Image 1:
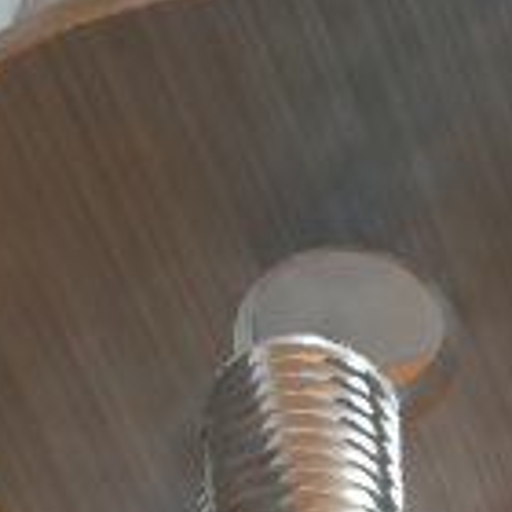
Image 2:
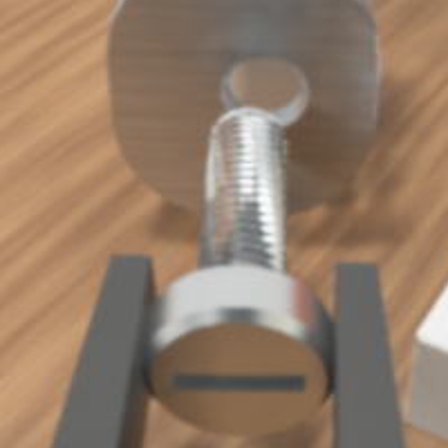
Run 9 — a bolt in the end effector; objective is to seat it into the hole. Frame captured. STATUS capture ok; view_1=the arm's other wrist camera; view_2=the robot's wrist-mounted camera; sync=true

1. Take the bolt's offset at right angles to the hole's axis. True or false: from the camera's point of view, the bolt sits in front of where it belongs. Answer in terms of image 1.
True
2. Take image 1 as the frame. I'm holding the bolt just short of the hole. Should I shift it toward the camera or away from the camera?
I should shift it away from the camera.
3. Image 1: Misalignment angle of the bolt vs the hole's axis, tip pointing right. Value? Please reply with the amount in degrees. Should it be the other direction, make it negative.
-3
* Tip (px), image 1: [302, 412]
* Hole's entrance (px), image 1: [347, 345]
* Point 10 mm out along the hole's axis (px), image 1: [337, 449]
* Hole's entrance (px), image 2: [264, 93]
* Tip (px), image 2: [248, 138]
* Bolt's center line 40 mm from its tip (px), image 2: [239, 367]
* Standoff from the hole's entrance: 8.5 mm
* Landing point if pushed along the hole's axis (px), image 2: [251, 101]
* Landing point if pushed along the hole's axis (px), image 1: [312, 324]
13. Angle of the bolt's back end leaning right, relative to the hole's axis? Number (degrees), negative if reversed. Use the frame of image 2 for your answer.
+1
